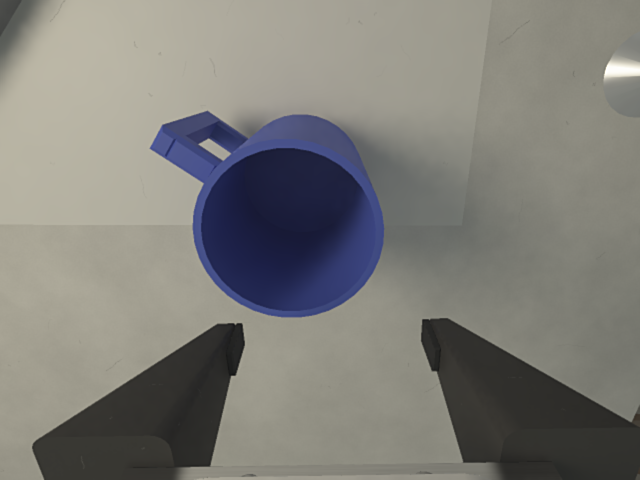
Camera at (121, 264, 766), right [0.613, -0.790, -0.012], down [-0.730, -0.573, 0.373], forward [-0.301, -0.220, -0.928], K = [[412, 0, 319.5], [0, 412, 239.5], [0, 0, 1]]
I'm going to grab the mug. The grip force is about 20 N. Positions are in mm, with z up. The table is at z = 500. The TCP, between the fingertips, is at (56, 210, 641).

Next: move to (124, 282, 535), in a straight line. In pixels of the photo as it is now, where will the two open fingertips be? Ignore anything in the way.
(239, 49) and (363, 44)

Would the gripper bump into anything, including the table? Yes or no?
Yes
